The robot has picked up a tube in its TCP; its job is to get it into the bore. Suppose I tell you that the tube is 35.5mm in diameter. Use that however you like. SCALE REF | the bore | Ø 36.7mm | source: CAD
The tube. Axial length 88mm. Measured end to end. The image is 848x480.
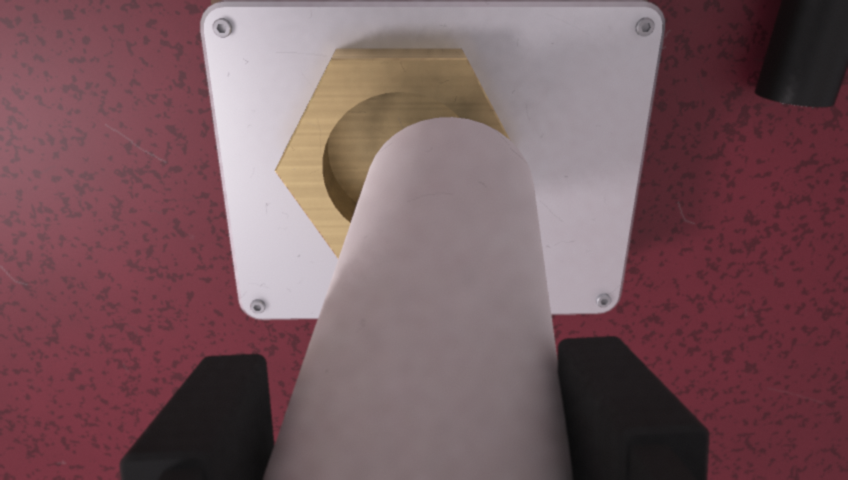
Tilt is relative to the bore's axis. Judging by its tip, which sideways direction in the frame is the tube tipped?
Right
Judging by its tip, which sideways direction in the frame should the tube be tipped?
Left
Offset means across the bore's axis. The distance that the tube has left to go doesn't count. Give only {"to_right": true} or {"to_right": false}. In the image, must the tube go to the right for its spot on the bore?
{"to_right": false}
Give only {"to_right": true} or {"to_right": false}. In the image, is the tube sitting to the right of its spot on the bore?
{"to_right": true}
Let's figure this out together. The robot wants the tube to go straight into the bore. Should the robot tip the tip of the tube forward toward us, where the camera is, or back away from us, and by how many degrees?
Back away from us, 6.1 degrees.
